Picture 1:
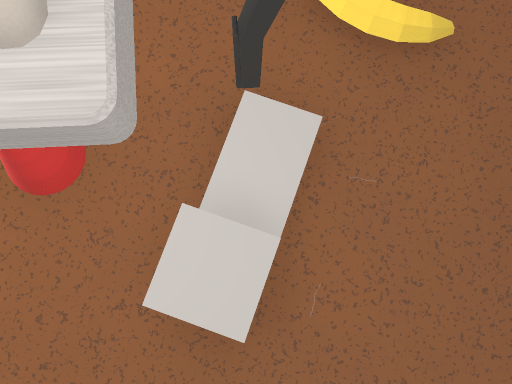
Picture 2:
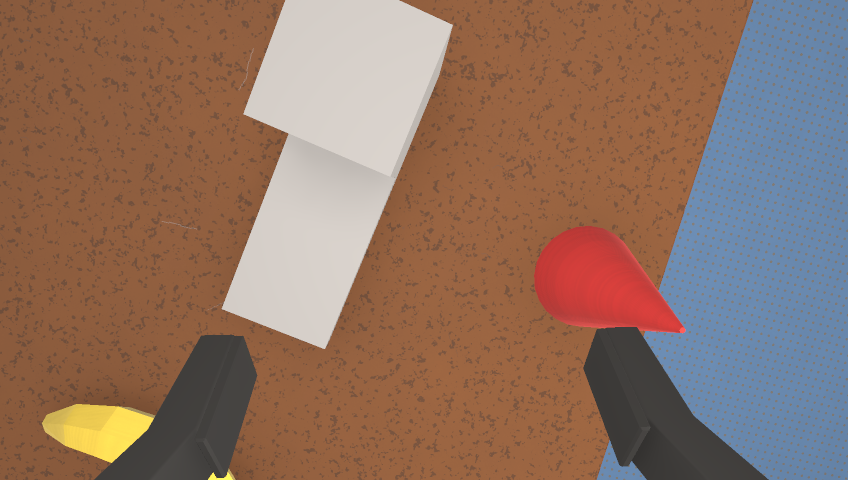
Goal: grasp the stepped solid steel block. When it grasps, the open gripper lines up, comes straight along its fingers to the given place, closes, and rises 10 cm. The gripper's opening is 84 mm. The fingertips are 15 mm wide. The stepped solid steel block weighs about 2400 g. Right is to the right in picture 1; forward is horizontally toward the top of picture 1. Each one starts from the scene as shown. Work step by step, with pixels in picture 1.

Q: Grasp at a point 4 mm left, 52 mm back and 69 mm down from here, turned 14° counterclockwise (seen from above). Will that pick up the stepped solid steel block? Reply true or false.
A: Open fingertips: [80, 246] and [228, 200]
Their height above the table: 60 mm
Way in: clear.
The fingers overlap it by 13 mm from their tips.
They meet a corner or a slope.
That's too steep for friction to hold.
Answer: false

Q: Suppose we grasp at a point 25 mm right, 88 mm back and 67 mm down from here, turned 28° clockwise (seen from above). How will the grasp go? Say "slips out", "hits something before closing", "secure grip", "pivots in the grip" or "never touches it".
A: Open fingertips: [135, 258] and [279, 323]
Their height above the table: 62 mm
Way in: clear.
The fingers overlap it by 19 mm from their tips.
Width at the pads: 56 mm
Once gripped, the pads press on it about 5° from head-on.
Weight: about 2400 g
Center of mass: [228, 246]
That's more twist than the pads can resist.
Answer: pivots in the grip
